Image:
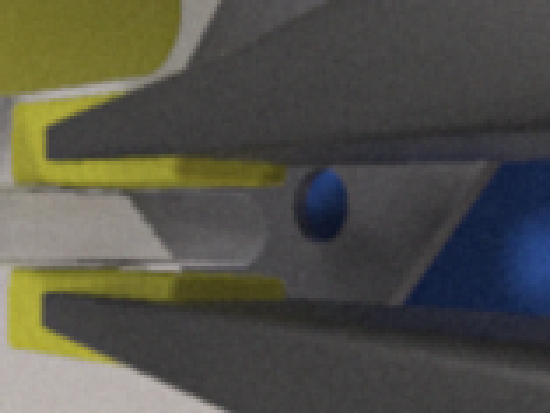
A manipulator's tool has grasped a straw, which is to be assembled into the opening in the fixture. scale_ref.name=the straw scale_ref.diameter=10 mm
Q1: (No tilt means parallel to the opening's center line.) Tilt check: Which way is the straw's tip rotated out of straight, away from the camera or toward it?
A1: The tip is rotated 4.9° away from the camera.
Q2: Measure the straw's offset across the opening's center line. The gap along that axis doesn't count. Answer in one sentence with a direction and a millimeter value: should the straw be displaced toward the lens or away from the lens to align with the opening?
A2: It should be displaced 2 mm toward the lens.
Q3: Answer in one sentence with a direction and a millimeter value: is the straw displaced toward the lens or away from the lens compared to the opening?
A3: It is displaced 2 mm away from the lens.
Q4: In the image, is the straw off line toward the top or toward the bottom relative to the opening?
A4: Toward the bottom
